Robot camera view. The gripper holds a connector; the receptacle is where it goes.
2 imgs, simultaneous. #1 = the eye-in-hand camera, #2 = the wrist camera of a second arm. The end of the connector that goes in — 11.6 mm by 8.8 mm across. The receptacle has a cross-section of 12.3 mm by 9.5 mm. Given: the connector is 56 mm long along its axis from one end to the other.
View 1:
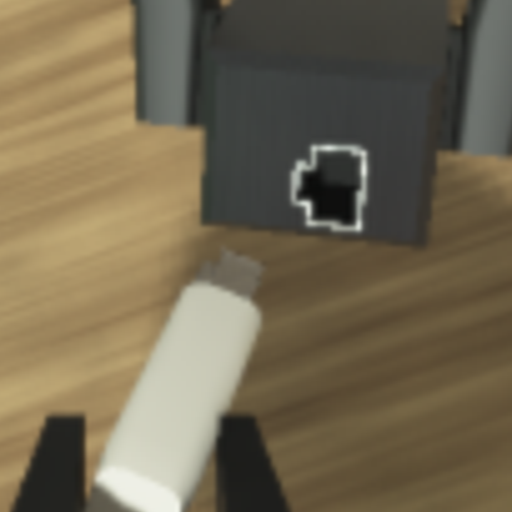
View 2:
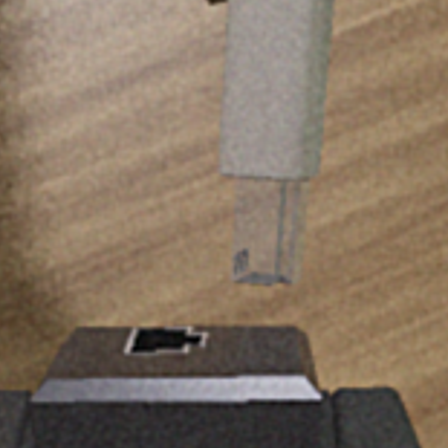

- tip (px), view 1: [233, 286]
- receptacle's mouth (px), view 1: [336, 187]
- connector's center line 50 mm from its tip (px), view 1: [141, 492]
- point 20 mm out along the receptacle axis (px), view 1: [324, 247]
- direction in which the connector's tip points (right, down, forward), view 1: [0.28, -0.43, 0.86]
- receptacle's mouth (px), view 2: [159, 339]
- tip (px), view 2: [261, 278]
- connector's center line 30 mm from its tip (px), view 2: [277, 67]
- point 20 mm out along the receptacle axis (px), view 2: [154, 192]
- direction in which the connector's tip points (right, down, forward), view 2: [-0.06, 0.95, 0.30]
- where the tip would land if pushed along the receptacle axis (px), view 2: [261, 310]
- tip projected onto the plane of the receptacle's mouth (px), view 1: [238, 271]

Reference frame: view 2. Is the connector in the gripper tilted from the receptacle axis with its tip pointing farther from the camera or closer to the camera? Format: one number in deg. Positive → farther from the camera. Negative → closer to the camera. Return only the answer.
-2.8

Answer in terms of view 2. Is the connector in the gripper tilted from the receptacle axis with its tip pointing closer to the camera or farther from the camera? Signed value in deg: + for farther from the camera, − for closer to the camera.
-2.8

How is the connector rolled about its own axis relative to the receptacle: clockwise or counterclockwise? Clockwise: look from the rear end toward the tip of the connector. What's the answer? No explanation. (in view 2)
clockwise

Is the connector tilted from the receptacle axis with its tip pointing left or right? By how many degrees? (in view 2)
left, 4.5 deg

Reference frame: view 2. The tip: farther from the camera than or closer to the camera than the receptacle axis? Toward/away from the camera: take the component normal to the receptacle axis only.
farther

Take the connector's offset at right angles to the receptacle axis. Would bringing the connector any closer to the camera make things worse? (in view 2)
No
